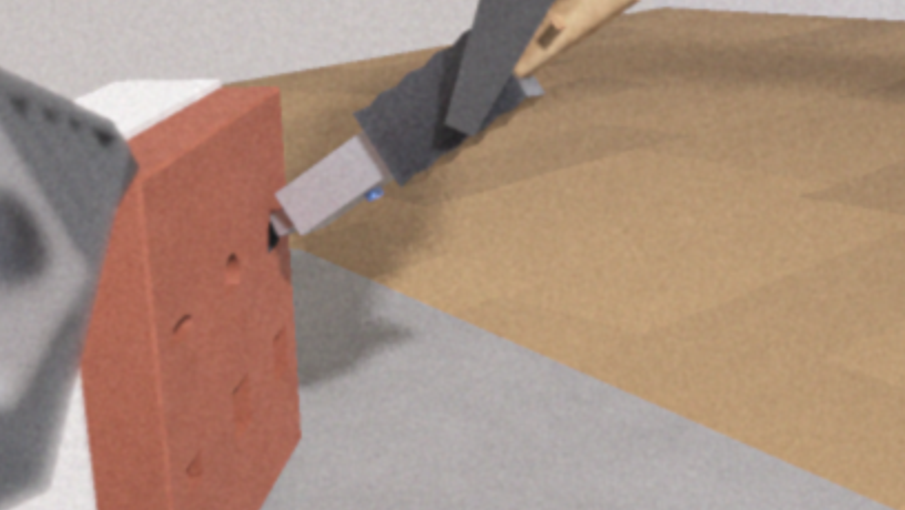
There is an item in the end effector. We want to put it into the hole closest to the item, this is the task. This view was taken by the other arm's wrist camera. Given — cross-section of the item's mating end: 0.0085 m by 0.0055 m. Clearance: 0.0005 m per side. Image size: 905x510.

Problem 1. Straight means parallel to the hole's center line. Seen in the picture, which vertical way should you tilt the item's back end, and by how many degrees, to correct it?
Down, 33°
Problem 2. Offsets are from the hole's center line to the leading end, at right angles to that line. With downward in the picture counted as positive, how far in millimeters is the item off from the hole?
-2 mm
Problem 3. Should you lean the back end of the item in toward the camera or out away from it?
away
